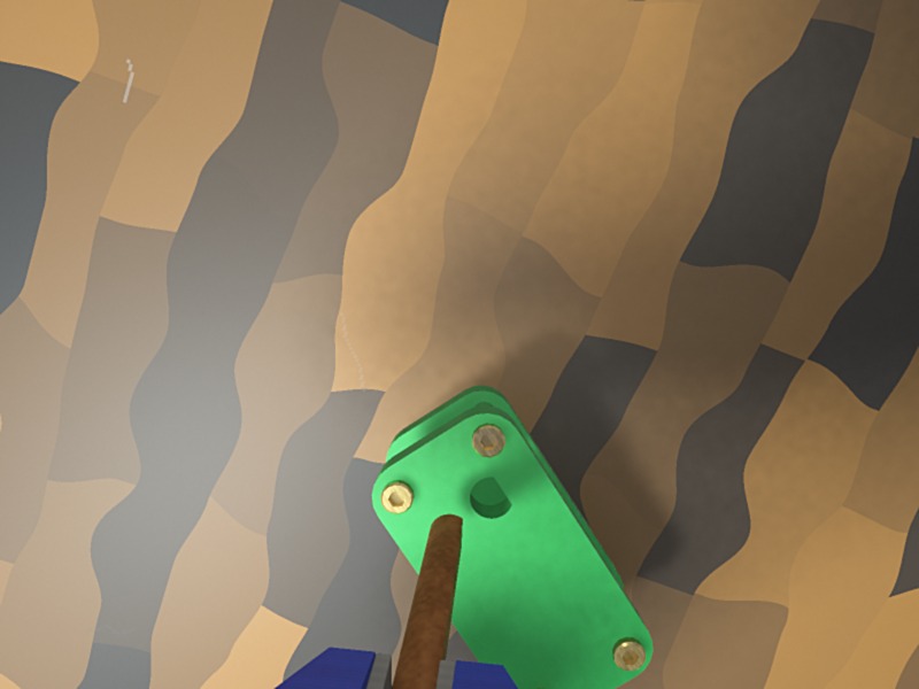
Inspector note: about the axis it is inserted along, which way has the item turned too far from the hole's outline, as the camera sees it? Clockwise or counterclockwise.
clockwise
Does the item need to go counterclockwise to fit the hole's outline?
Yes
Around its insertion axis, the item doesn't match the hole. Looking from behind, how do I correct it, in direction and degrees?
Counter-clockwise by 35°
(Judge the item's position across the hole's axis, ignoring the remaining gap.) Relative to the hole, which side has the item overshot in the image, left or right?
Left
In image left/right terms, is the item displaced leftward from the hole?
Yes
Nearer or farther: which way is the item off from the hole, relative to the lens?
Farther
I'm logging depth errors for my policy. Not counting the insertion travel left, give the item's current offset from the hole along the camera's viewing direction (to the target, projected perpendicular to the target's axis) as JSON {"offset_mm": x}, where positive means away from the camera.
{"offset_mm": 2.2}
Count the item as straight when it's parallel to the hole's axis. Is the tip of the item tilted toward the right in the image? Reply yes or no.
yes
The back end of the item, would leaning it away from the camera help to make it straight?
No
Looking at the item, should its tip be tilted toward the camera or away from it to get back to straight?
away
